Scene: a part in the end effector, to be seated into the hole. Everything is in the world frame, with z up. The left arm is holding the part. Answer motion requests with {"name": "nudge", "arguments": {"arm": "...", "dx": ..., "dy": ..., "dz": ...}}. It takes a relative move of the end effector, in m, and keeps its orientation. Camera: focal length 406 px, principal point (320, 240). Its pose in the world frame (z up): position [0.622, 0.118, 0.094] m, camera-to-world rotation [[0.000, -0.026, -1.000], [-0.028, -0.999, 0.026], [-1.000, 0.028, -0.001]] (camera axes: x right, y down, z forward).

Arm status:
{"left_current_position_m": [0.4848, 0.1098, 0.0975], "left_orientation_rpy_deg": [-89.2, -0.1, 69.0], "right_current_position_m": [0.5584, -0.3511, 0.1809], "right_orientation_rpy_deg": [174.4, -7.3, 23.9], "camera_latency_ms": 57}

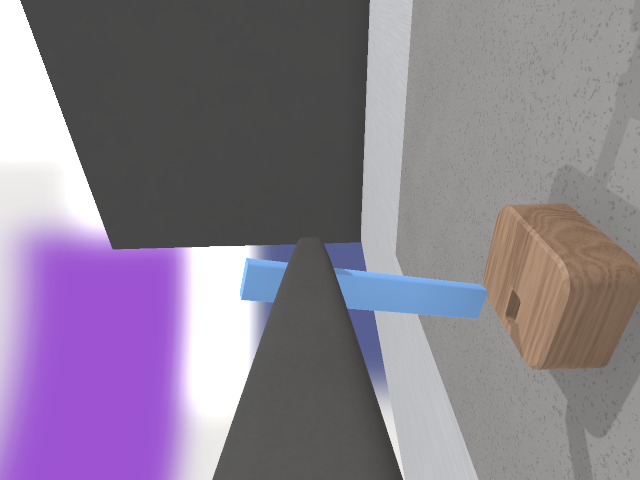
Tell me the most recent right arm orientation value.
[174.4, -7.3, 23.9]

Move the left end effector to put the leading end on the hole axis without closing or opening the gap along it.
{"name": "nudge", "arguments": {"arm": "left", "dx": -0.0013, "dy": -0.0033, "dz": 0.0000}}
